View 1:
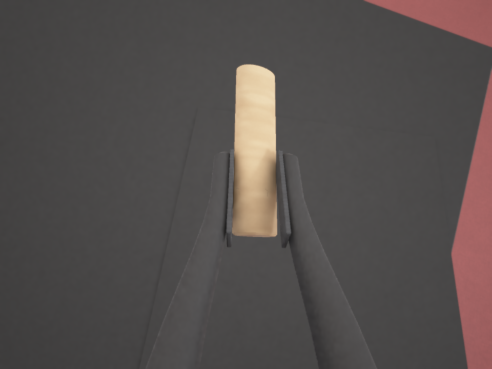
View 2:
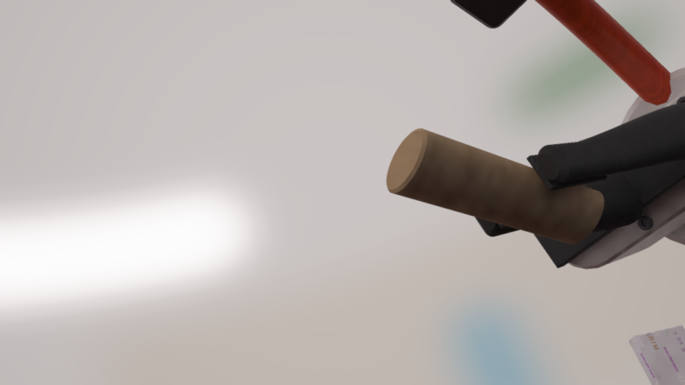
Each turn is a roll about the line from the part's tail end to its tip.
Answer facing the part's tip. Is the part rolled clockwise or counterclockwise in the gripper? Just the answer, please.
counterclockwise
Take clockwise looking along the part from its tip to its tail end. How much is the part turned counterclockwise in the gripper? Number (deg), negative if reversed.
22
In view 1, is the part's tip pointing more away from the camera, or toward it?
away
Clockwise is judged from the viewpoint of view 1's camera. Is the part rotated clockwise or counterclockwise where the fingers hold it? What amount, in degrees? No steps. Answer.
clockwise, 22°
